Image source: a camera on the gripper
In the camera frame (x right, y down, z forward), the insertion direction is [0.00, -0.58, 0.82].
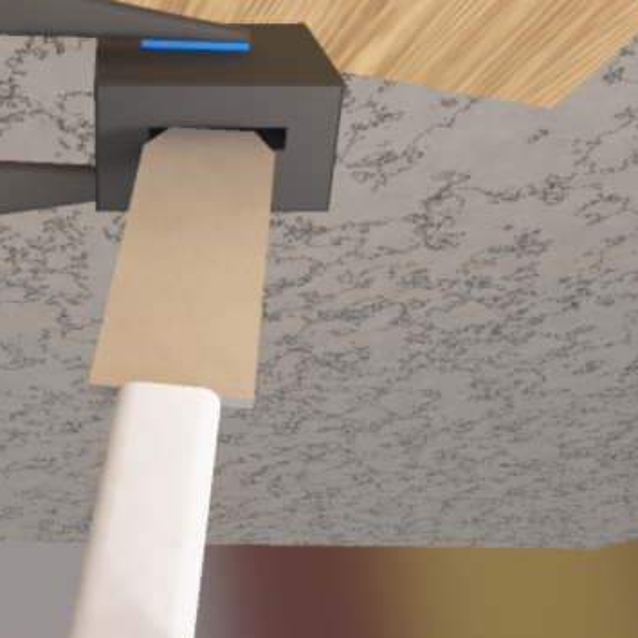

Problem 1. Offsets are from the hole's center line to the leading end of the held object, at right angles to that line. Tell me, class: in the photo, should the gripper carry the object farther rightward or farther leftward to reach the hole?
It should carry it farther rightward.

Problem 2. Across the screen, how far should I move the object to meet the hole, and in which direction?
0.6 mm to the right

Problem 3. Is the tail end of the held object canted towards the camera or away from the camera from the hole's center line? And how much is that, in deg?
away, 12°

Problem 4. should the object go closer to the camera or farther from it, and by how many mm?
farther from the camera, 2.5 mm

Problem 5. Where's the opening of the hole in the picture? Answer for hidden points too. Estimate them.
(217, 138)

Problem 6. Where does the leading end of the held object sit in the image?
(212, 131)

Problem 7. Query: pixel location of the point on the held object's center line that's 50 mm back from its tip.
(186, 295)

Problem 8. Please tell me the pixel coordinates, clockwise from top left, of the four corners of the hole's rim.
(148, 127), (287, 127), (285, 150), (148, 150)

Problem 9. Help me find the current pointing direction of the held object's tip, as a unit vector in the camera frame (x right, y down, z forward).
[0.15, -0.76, 0.63]

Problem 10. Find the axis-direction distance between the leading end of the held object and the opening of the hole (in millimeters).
2.6 mm

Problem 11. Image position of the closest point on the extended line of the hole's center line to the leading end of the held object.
(218, 143)

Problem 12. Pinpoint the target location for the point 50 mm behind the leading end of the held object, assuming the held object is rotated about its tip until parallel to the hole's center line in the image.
(237, 229)

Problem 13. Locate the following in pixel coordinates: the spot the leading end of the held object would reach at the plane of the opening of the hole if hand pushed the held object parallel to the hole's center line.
(211, 127)

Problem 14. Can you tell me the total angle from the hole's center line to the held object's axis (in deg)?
17°
